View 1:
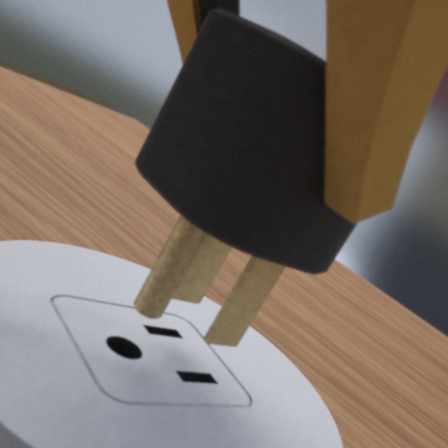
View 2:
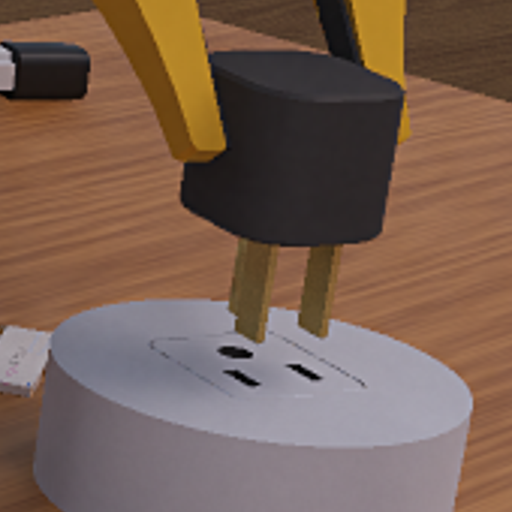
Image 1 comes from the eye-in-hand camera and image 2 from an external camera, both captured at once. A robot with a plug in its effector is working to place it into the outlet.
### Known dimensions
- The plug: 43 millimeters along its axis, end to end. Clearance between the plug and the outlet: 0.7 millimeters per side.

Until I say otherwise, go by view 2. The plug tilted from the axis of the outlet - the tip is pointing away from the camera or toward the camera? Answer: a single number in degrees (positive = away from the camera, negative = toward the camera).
0

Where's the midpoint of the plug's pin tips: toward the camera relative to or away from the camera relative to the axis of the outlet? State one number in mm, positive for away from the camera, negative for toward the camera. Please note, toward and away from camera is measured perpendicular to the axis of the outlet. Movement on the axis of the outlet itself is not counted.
-0.3

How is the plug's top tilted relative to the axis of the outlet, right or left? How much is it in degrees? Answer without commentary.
0°
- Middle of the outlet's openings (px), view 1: [155, 350]
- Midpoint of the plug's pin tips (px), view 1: [176, 317]
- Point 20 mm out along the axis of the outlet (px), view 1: [213, 247]
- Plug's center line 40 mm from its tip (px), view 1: [305, 89]
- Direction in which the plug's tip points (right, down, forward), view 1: [-0.51, 0.83, 0.25]
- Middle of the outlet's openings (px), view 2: [255, 364]
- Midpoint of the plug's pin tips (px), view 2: [262, 325]
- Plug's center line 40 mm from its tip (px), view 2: [299, 88]
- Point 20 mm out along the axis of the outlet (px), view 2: [274, 249]
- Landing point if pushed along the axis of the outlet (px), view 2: [255, 365]
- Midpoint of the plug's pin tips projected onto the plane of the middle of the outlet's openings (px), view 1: [156, 351]
